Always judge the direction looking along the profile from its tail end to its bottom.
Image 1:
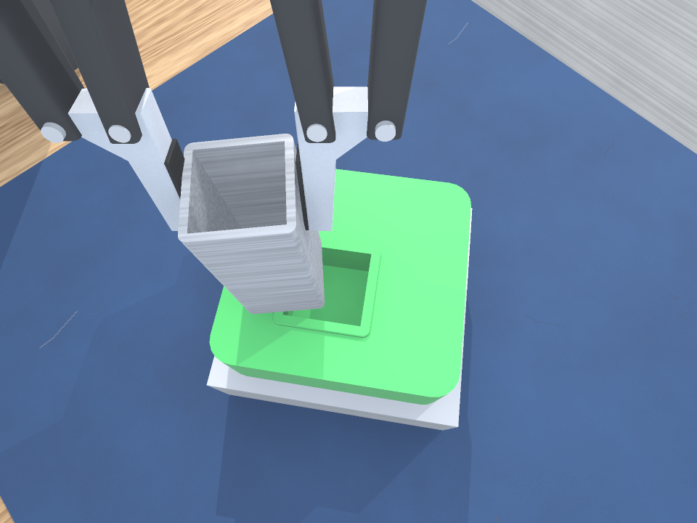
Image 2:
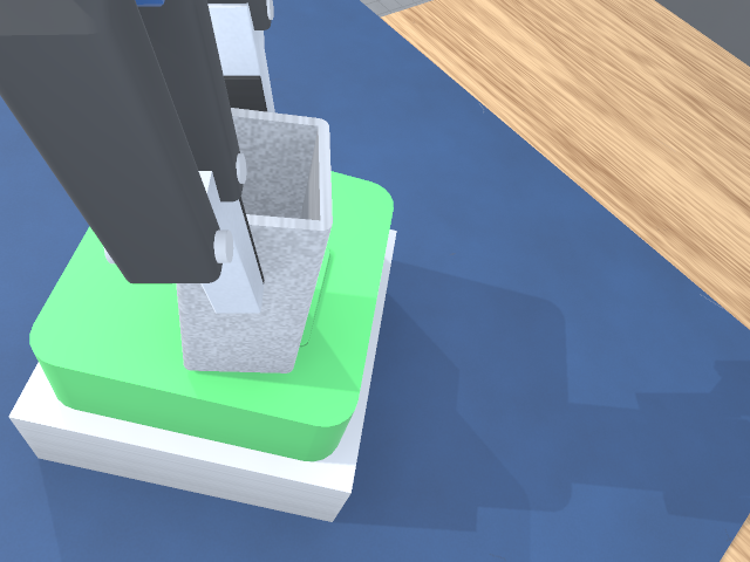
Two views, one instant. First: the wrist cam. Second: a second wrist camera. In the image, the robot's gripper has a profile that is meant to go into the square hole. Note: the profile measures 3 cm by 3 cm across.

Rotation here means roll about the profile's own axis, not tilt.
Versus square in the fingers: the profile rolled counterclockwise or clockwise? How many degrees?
Counterclockwise, 4°
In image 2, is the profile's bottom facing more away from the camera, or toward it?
Away
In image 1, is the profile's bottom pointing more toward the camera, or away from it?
Away
